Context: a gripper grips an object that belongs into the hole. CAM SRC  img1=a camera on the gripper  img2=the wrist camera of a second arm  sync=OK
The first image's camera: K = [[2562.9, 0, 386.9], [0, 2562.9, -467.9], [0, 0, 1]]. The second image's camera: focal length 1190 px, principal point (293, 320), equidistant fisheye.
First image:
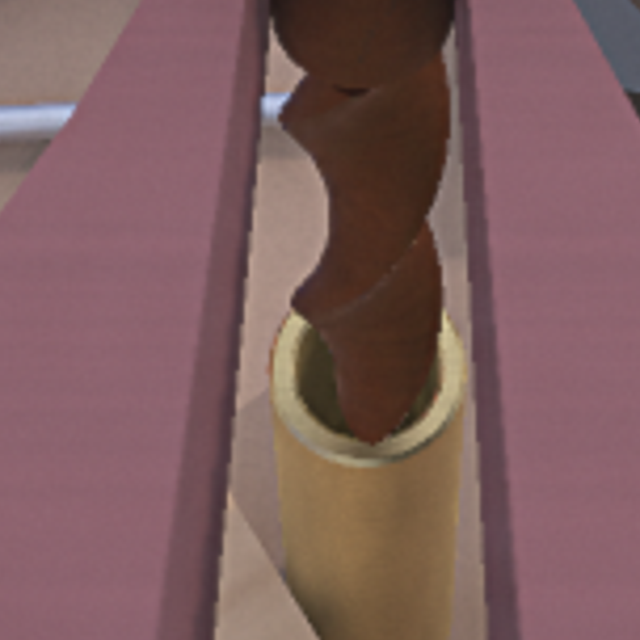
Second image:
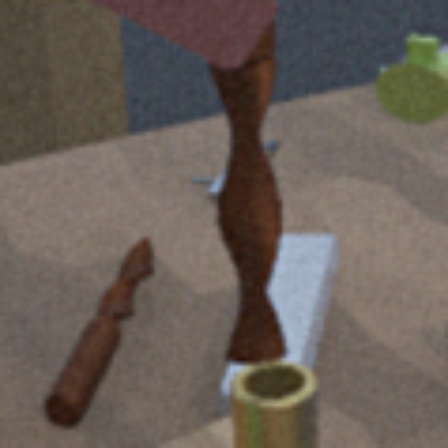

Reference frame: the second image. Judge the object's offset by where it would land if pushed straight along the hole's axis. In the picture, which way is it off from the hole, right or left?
left

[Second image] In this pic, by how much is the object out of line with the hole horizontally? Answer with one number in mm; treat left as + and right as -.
+2 mm
